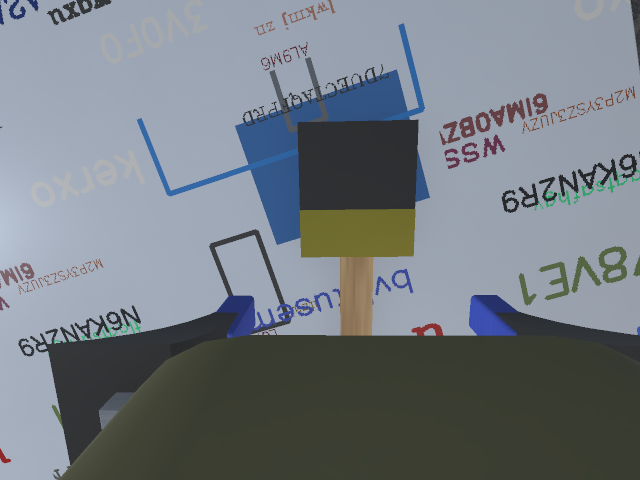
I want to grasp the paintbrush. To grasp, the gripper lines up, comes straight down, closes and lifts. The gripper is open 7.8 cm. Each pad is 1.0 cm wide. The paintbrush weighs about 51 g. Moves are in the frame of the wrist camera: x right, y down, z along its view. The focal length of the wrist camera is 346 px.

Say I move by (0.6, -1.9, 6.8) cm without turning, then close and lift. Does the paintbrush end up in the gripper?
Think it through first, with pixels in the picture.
Open fingertips: (287, 253) and (426, 252)
Their height above the table: 0.7 cm
Way in: clear.
The fingers overlap it by 0.6 cm from their tips.
Width at the pads: 6.0 cm
Once gripped, the pads press on it head-on.
Weight: about 51 g
Center of mass: (356, 241), 0.6 cm horizontally from the middle of where it's gripped
The pads can hold that.
Answer: Yes.
